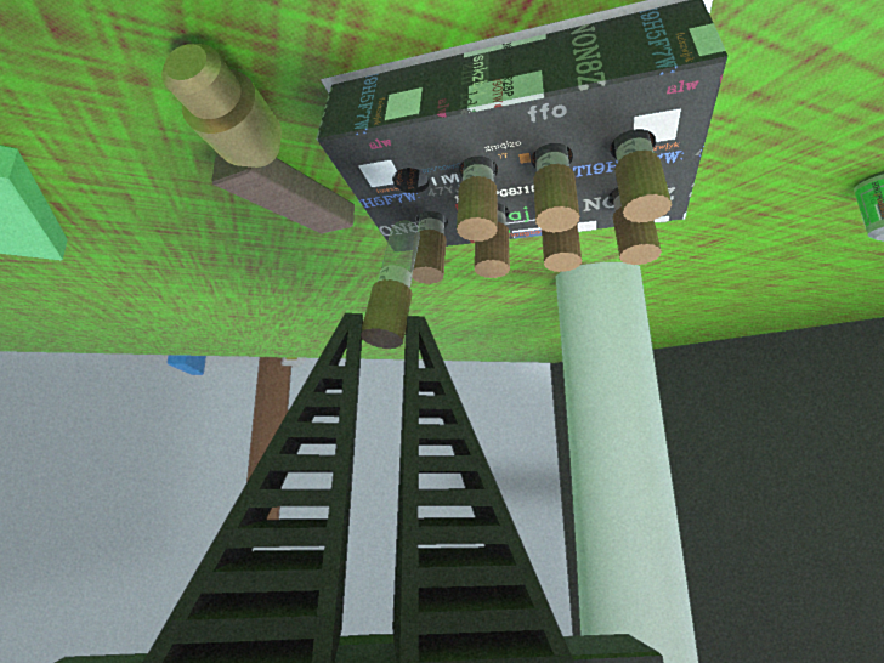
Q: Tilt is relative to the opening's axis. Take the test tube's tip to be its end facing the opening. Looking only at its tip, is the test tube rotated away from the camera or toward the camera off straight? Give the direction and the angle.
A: Away from the camera, 5°
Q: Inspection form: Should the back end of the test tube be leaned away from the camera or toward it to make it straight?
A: The back end should be leaned 5° away from the camera.
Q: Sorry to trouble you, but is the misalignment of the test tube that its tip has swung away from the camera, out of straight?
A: Yes
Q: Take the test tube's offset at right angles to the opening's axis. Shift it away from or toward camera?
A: Toward
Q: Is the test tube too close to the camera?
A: No.
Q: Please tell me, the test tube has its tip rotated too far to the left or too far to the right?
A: Too far to the right.
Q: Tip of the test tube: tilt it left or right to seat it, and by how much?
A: Left by 4°
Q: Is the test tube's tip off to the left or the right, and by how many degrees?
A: The right, 4°
